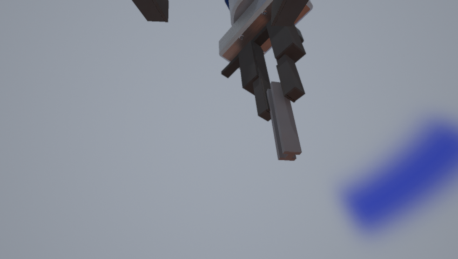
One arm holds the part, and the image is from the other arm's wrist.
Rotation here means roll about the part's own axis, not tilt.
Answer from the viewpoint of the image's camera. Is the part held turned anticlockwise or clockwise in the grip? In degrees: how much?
Anticlockwise, 28.5°
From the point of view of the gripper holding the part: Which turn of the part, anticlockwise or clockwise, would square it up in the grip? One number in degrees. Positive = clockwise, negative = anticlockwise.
-28.5
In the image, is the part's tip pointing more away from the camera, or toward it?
Toward
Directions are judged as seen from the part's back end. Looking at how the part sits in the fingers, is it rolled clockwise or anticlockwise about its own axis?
Clockwise
